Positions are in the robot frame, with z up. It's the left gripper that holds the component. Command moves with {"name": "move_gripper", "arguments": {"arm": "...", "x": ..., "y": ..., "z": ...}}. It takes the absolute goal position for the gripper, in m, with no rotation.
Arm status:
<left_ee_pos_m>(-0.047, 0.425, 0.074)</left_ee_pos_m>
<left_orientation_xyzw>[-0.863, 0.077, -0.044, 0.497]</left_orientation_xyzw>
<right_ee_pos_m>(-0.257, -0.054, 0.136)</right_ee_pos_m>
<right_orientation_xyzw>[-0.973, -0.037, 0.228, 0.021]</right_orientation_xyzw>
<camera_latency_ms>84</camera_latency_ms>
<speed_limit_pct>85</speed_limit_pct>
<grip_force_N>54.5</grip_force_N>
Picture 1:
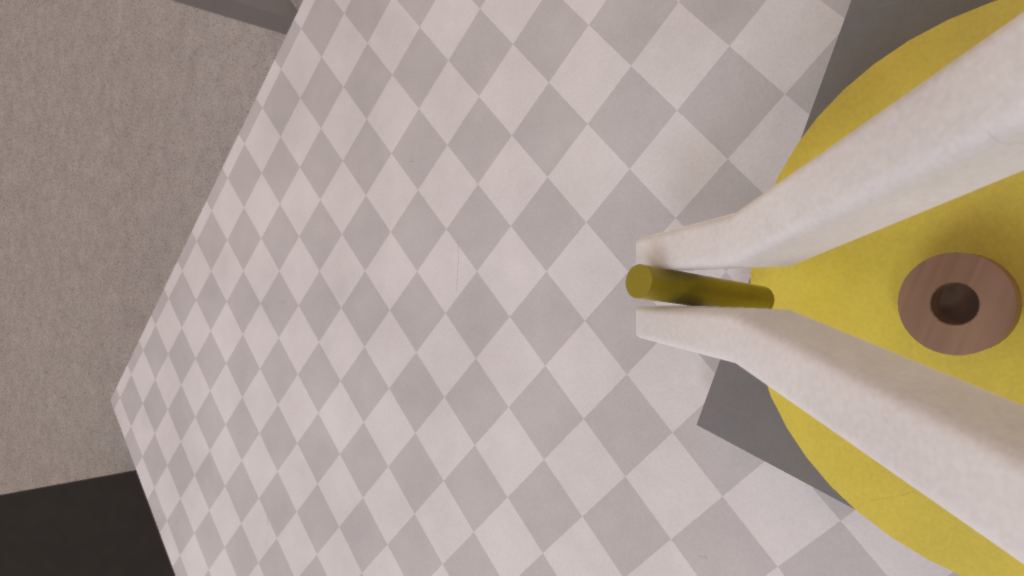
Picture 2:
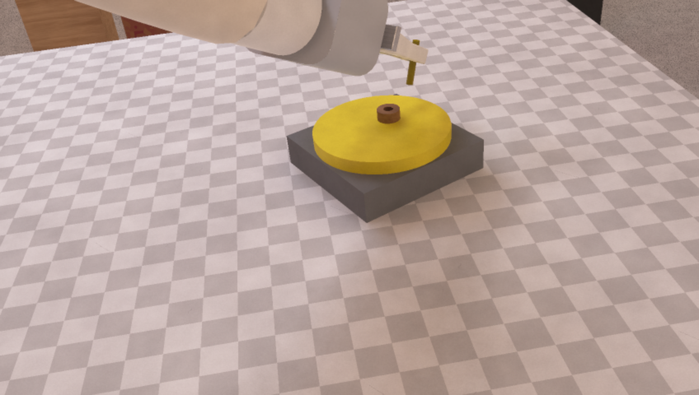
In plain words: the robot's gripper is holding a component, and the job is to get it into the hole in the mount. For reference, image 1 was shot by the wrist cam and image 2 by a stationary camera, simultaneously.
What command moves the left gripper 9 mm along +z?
{"name": "move_gripper", "arguments": {"arm": "left", "x": -0.047, "y": 0.425, "z": 0.083}}
